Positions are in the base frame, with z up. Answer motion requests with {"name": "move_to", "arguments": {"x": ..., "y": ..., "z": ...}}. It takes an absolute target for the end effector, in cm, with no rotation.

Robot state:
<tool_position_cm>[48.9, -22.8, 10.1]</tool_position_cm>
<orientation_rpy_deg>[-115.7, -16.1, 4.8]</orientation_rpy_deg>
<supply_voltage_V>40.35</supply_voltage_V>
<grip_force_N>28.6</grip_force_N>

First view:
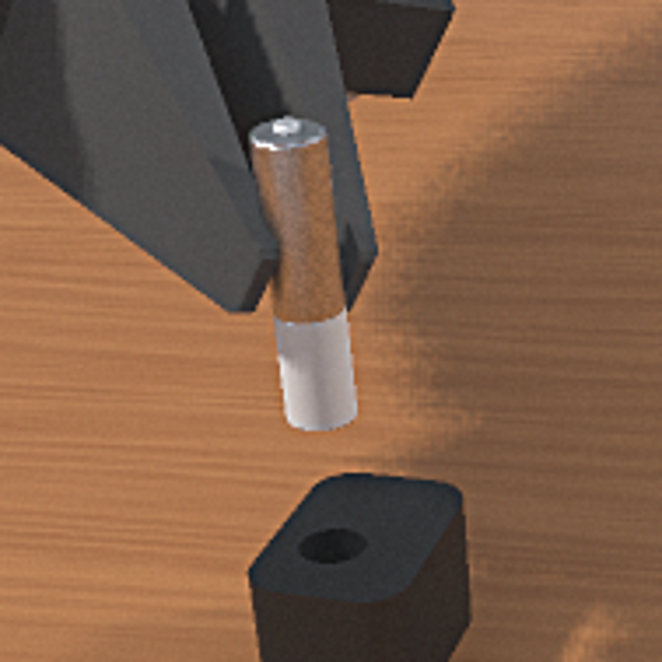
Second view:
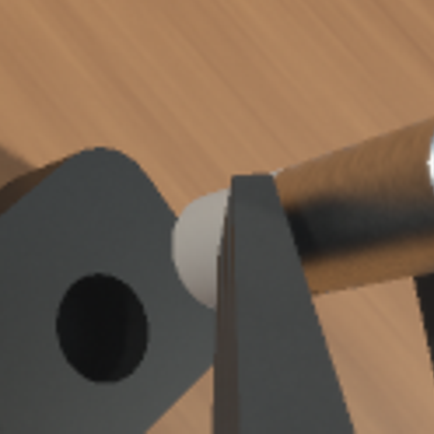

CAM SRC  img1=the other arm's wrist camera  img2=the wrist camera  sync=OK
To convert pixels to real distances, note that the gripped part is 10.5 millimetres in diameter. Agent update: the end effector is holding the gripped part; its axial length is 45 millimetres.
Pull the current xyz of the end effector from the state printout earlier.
[48.9, -22.8, 10.1]
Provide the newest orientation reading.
[-115.7, -16.1, 4.8]
